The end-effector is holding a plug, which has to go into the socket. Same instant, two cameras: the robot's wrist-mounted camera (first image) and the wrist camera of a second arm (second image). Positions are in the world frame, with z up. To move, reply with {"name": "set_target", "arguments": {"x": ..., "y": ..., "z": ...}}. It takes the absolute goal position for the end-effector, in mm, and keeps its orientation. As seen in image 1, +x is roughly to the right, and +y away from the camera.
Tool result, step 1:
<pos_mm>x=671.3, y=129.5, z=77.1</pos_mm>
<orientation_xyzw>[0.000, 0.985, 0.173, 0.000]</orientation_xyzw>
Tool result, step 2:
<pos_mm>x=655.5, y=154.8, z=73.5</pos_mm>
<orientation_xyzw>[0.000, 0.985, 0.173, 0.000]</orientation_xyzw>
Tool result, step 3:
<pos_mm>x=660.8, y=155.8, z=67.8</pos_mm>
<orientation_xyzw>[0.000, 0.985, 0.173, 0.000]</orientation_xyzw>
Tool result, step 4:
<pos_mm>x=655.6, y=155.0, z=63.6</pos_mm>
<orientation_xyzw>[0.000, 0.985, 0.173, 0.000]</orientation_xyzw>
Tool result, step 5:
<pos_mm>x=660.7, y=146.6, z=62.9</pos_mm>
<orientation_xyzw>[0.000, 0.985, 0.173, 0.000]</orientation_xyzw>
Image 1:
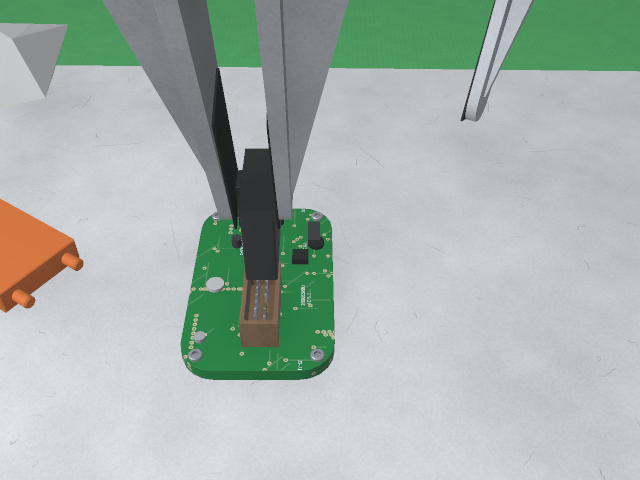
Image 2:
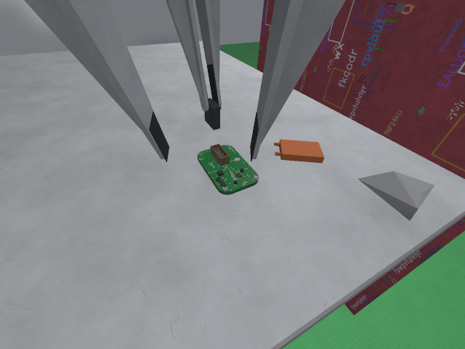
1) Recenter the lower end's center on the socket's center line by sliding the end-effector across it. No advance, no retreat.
{"name": "set_target", "arguments": {"x": 657.4, "y": 158.6, "z": 62.9}}
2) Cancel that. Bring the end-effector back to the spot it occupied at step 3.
{"name": "set_target", "arguments": {"x": 660.8, "y": 155.8, "z": 67.8}}
